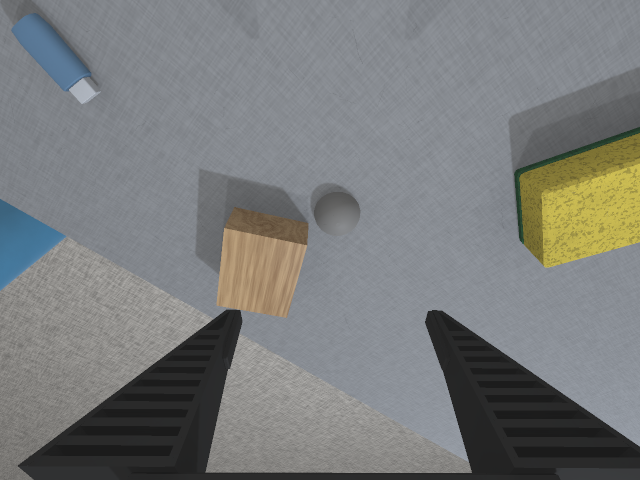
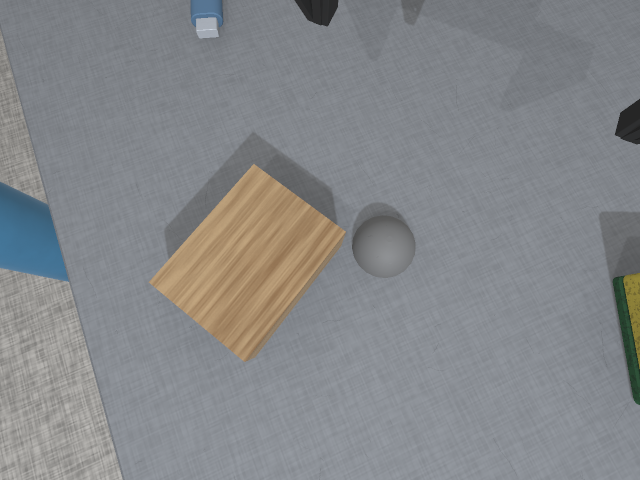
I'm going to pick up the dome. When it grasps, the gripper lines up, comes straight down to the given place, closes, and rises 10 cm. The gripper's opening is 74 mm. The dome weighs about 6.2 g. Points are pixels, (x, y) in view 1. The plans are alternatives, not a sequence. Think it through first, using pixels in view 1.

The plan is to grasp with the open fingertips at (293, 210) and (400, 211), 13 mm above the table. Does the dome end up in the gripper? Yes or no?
Way in: clear.
The fingers overlap it by 4 mm from their tips.
They meet a corner or a slope.
That's too steep for friction to hold.
Answer: No

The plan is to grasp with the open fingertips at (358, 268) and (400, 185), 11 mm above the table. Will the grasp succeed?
Way in: clear.
Between the pads: nothing. They close 14 mm to the side of it.
Answer: No.
